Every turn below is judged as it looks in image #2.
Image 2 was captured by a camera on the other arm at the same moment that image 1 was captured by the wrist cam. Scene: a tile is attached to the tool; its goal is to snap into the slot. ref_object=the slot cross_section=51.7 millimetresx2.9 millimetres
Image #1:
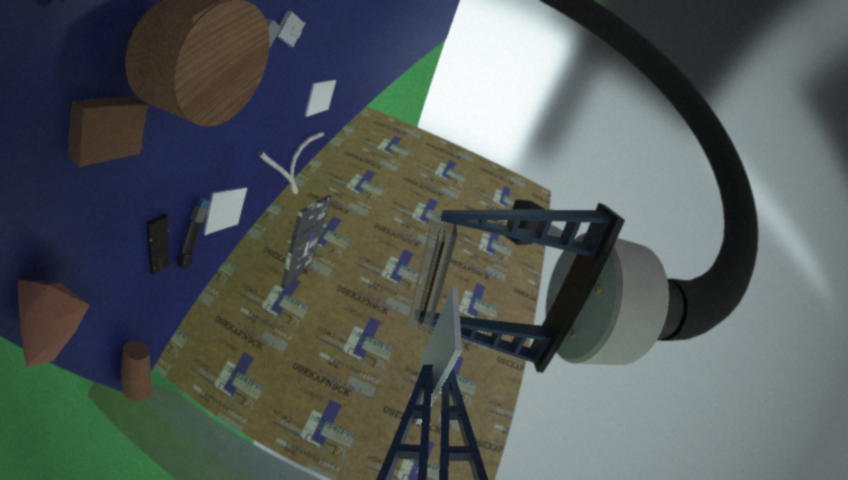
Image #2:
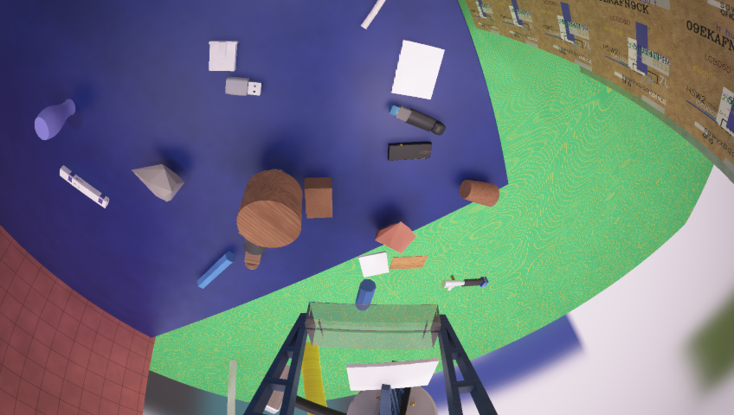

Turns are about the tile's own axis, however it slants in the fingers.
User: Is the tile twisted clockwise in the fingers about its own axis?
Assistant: no
